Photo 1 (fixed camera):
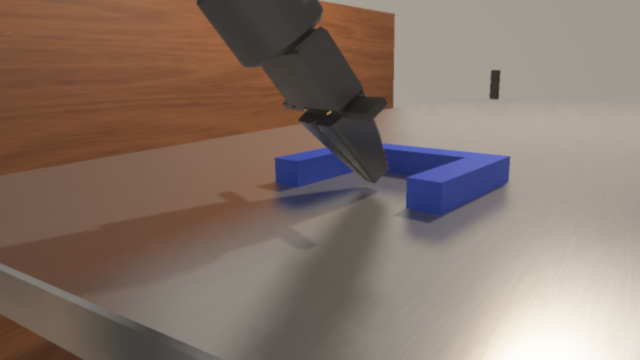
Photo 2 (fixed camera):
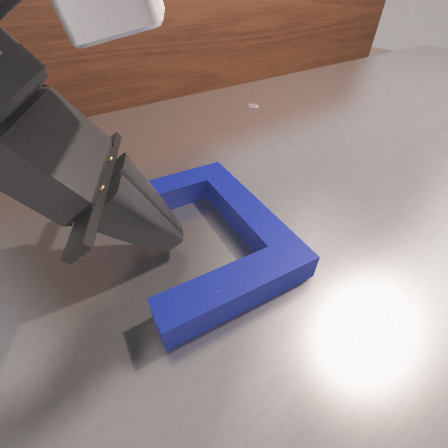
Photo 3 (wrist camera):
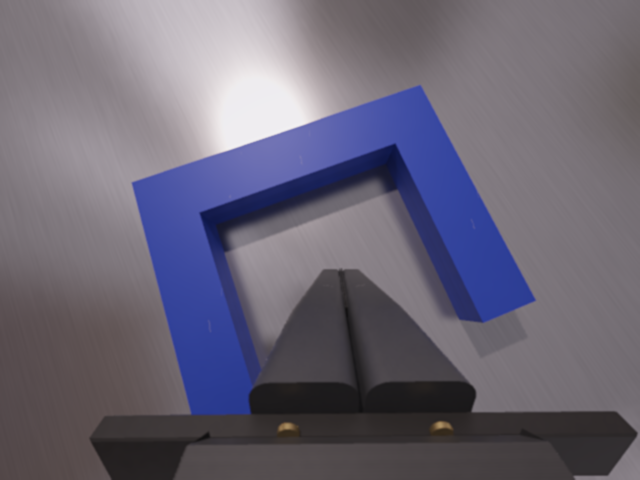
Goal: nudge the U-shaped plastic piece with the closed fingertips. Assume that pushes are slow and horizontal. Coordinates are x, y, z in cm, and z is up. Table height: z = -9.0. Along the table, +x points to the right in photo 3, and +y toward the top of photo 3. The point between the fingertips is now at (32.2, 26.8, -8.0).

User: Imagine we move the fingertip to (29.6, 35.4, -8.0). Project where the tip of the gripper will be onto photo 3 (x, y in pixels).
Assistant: (288, 122)

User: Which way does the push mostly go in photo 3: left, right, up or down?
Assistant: up

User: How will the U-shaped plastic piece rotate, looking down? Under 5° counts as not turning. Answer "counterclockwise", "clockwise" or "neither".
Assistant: neither
